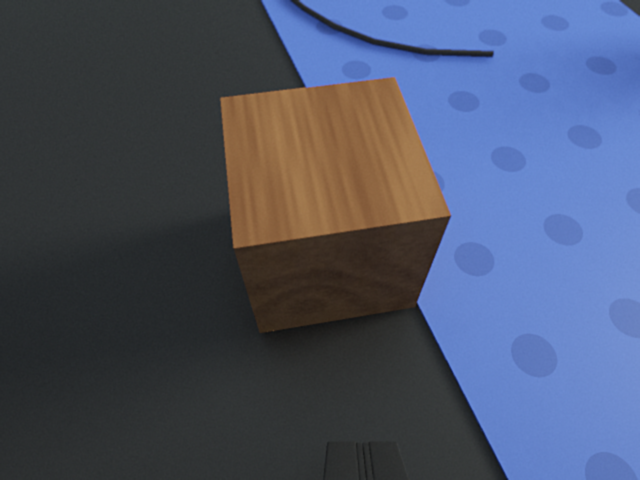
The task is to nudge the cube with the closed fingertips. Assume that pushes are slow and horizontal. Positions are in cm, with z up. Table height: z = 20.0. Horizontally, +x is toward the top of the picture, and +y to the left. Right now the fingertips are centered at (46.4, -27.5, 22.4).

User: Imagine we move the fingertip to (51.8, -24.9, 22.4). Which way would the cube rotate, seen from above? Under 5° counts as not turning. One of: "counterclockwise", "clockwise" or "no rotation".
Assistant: clockwise
